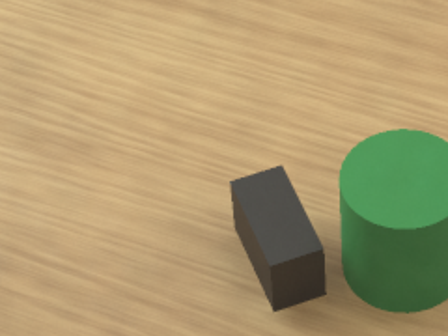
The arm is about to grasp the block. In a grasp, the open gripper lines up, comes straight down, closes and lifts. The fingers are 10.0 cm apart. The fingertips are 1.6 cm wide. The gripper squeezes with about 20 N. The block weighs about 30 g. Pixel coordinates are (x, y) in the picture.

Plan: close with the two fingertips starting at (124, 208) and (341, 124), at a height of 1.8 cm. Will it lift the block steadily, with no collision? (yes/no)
no
